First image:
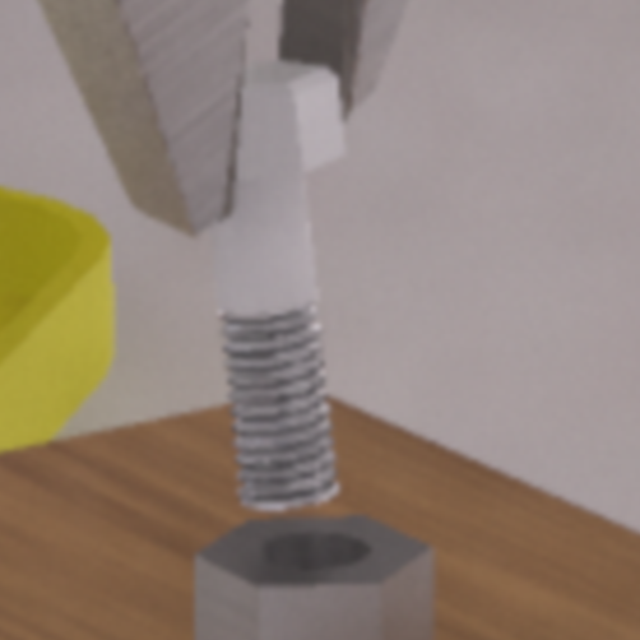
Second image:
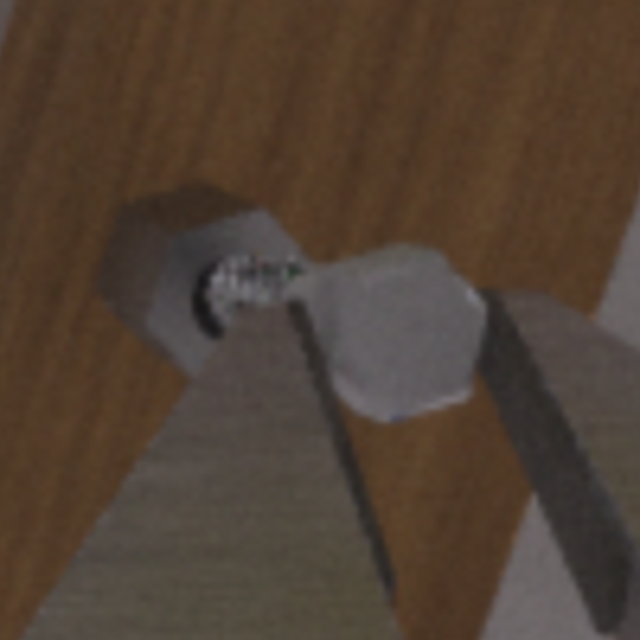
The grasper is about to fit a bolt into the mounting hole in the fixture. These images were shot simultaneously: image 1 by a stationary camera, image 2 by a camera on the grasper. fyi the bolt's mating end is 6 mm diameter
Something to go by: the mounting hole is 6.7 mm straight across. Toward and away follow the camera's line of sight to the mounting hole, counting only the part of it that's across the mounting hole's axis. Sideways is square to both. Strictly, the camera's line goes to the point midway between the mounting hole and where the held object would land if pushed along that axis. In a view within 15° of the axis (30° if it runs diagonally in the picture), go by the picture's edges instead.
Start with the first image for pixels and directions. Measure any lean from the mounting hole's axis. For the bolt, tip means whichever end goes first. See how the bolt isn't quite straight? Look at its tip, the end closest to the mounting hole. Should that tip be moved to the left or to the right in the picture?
Left
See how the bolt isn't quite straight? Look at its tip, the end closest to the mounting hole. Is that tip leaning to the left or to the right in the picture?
Right
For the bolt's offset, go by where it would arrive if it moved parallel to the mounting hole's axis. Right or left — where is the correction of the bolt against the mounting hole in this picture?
Right
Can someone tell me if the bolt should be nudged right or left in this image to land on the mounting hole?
It should be nudged right.
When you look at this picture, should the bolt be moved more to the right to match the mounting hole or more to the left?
right
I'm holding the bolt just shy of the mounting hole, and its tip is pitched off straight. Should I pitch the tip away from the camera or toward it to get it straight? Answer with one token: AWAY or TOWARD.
AWAY
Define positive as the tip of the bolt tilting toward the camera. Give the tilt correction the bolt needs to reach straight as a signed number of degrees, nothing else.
-5
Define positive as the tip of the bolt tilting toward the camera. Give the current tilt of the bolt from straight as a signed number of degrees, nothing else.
5
